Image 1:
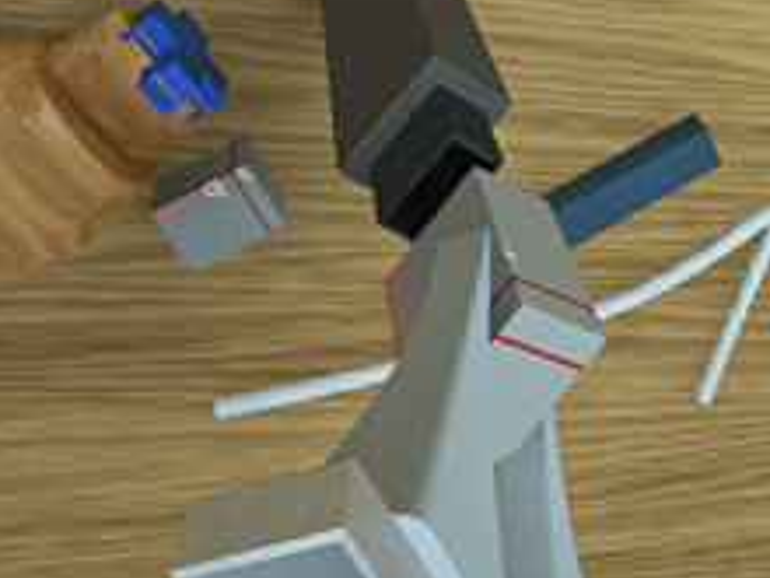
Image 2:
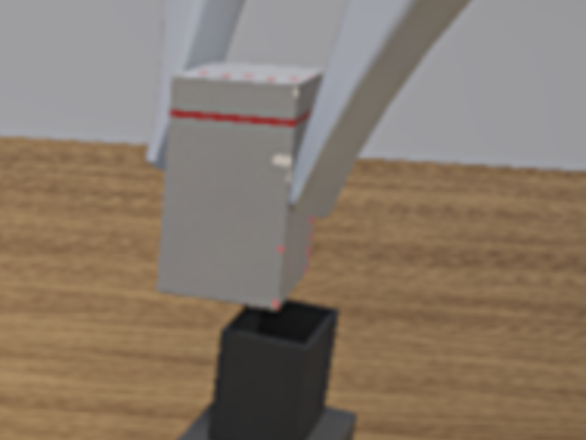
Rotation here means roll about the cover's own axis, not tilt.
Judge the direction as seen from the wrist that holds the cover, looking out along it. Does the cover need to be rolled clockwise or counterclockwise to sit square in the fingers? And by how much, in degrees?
32 deg clockwise
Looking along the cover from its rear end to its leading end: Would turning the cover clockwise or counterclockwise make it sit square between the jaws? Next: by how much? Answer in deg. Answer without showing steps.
32 deg clockwise
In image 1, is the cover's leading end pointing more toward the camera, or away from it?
Away
